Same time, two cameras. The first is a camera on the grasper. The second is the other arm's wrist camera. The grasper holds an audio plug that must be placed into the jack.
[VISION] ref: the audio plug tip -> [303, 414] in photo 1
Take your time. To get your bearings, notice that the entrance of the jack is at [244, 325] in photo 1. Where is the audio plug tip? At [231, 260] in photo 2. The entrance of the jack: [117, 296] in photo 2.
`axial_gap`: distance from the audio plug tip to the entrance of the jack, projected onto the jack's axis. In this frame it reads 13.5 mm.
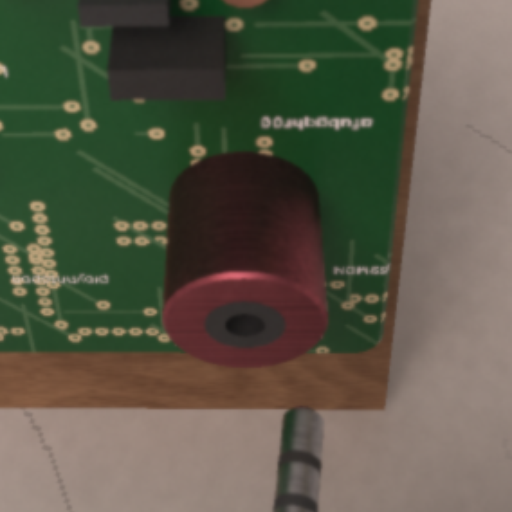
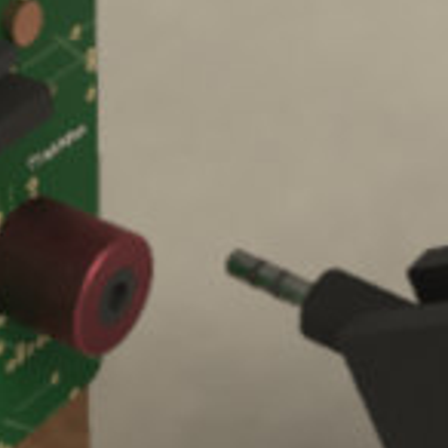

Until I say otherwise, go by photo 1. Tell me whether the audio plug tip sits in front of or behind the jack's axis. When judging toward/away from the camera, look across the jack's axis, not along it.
In front
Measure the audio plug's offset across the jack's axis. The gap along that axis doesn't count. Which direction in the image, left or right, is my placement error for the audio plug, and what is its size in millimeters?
Right, 5 mm
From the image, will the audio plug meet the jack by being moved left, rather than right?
Yes
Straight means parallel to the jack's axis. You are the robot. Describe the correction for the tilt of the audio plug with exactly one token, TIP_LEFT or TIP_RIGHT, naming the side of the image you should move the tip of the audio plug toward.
TIP_LEFT
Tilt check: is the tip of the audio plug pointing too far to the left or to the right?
right
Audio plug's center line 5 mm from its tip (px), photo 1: [299, 471]
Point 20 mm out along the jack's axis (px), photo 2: [250, 355]
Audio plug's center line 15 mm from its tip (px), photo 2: [330, 307]
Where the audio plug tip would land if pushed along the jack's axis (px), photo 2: [140, 223]
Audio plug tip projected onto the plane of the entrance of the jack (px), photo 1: [296, 275]
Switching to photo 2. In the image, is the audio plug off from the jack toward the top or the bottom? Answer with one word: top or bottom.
top
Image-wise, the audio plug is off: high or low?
High
